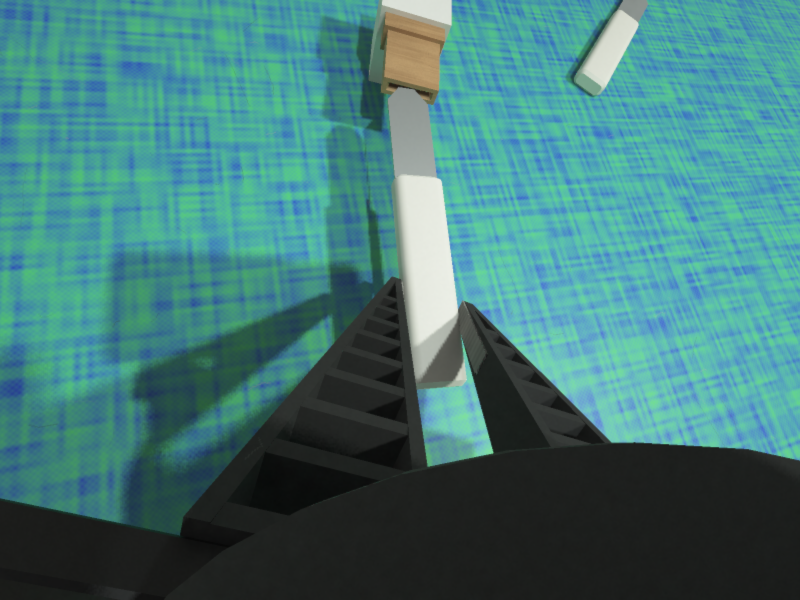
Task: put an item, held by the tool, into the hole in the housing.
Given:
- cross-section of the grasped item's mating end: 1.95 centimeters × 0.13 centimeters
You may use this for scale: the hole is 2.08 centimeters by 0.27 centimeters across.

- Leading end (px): (406, 88)
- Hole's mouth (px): (409, 91)
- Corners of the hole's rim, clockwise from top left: (389, 83), (431, 94), (429, 98), (388, 88)
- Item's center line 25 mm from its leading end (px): (411, 133)
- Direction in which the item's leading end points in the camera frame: [-0.08, -0.97, 0.25]
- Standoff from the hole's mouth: 2 mm
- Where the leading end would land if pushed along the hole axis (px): (406, 85)

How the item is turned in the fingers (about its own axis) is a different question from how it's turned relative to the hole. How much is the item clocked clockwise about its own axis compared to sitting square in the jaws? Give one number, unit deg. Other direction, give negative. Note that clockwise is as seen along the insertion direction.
1

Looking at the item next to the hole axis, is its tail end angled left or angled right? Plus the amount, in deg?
8° right

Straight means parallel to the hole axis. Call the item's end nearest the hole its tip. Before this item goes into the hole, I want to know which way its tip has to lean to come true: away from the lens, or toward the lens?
Away from the lens

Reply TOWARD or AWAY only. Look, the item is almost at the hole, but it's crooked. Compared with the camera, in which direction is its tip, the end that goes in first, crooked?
TOWARD

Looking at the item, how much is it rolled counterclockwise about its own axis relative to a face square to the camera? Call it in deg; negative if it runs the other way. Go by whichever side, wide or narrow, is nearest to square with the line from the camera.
-20

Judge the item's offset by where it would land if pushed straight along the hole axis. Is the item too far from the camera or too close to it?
Too close to the camera, by 3 mm.

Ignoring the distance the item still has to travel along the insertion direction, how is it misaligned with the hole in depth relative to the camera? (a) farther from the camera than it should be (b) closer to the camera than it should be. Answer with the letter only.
b

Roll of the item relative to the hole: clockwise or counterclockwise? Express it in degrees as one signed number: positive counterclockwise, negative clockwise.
-1

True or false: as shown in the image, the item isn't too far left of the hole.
False

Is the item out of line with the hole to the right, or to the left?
left
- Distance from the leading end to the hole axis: 4 mm
